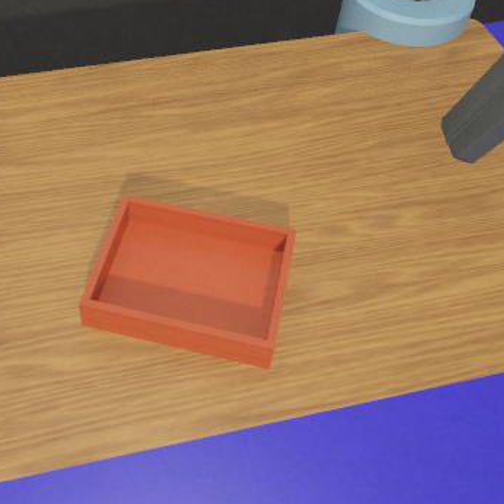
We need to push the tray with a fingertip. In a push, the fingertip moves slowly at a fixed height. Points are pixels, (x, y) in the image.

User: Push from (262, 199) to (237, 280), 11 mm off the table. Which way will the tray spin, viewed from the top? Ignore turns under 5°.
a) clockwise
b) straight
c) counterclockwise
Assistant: a

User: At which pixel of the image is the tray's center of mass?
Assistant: (191, 280)

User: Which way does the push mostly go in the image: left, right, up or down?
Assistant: down
